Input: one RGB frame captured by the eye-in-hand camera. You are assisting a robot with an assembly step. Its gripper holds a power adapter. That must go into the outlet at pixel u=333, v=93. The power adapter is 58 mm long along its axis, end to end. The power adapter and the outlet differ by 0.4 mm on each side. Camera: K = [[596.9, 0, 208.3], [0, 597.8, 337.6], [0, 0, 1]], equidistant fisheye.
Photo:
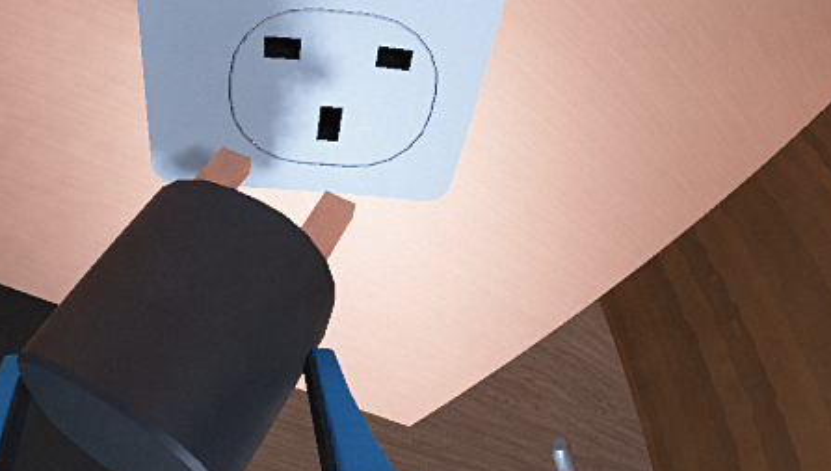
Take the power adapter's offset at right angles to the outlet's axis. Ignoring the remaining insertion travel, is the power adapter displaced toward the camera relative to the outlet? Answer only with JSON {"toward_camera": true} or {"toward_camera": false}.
{"toward_camera": false}

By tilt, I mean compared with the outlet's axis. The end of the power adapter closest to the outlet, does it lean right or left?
It leans right.

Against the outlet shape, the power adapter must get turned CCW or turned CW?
CCW

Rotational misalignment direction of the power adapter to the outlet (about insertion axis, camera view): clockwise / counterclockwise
clockwise

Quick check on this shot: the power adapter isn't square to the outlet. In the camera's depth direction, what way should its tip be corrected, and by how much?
Away from the camera, 2.1°

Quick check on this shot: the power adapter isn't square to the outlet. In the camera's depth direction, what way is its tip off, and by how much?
Toward the camera, 2.1°

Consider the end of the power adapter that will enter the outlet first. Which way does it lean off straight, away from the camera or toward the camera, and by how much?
Toward the camera, 2.1°

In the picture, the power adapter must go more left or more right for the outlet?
More right

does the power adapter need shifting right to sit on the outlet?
yes

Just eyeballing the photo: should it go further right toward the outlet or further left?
It should go further right.
